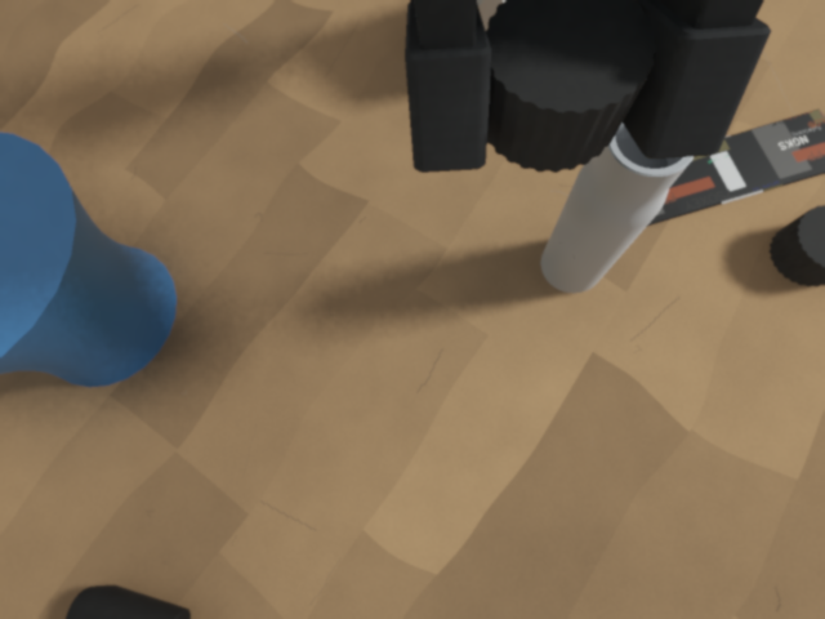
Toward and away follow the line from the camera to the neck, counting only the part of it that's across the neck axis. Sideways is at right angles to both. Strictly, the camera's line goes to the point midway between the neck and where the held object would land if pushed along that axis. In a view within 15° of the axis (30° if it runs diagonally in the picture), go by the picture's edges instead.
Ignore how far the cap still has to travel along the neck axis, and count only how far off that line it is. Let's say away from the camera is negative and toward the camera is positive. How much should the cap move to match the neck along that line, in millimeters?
-17.4 mm
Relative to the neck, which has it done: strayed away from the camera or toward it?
toward
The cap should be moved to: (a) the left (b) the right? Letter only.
b
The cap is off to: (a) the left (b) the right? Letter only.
a
